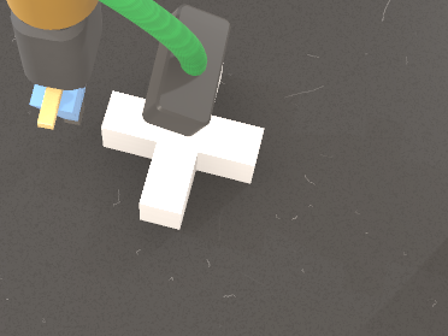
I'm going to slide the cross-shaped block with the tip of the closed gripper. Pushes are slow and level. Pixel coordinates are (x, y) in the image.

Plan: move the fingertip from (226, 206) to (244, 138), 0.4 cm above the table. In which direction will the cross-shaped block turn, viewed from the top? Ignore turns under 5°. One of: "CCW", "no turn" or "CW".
CCW
